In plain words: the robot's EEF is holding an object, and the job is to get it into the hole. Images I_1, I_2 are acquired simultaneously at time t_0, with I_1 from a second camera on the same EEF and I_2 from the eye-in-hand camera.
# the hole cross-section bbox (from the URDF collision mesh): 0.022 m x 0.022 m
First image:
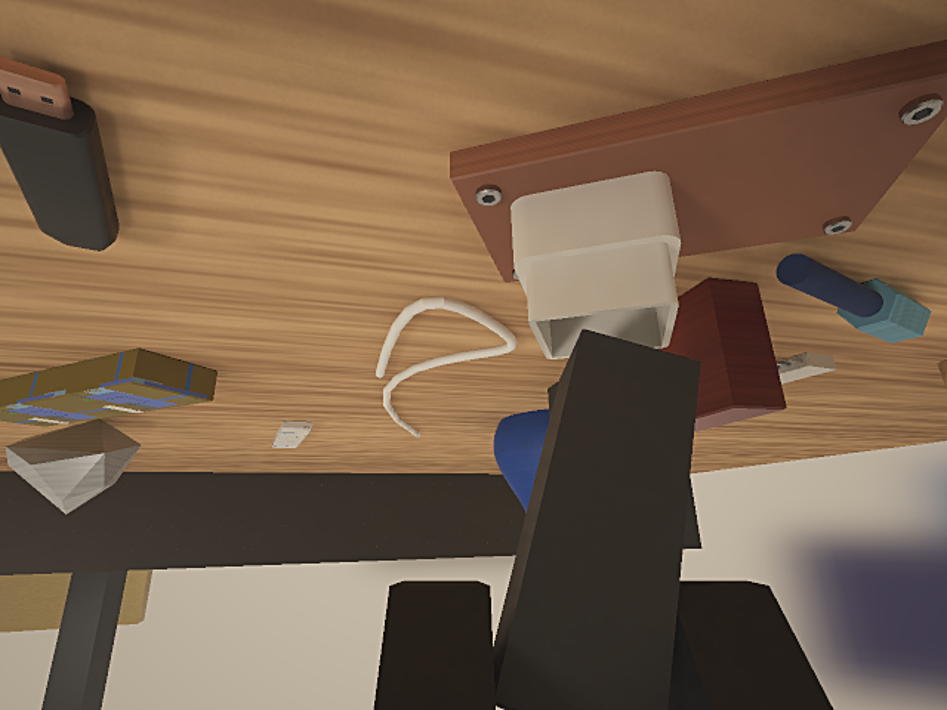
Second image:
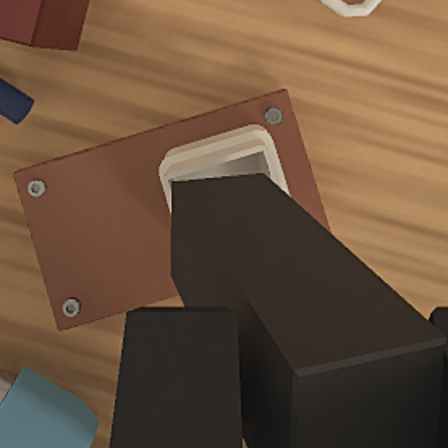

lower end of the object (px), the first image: (623, 369)
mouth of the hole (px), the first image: (603, 334)
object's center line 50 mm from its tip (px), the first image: (566, 681)
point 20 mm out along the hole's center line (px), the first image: (616, 442)
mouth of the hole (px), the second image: (230, 213)
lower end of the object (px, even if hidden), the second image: (216, 221)
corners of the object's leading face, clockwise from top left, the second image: (173, 182), (260, 174), (256, 257), (172, 270)
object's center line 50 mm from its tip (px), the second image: (347, 404)
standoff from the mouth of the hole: 6.7 mm
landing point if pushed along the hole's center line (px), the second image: (216, 212)
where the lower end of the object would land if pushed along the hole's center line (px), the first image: (618, 334)
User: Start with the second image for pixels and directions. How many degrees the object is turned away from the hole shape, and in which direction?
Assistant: 17° clockwise
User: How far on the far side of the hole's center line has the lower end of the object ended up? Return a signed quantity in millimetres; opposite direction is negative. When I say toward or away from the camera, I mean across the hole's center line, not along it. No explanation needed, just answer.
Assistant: -0.2
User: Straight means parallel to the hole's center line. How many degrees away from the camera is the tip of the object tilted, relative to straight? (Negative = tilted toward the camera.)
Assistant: -11°
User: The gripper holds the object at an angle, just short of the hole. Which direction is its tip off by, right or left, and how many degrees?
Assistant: Left, 18 degrees
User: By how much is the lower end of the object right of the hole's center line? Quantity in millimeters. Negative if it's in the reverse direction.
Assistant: -2.9
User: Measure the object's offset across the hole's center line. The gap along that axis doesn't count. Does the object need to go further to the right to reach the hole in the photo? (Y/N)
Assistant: Y
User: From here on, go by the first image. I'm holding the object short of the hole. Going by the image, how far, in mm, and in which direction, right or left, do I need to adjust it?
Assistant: 2.7 mm, left
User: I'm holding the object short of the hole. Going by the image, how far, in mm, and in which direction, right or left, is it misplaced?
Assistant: 2.7 mm, right
